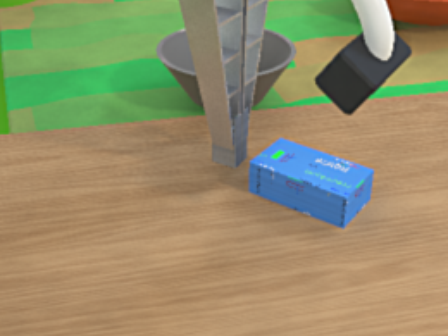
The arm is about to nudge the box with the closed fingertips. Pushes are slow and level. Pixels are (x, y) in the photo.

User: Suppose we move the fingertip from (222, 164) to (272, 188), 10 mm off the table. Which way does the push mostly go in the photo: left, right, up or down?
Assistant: right

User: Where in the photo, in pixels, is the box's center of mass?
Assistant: (310, 181)

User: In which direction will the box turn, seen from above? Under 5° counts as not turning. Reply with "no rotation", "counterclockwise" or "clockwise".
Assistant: counterclockwise
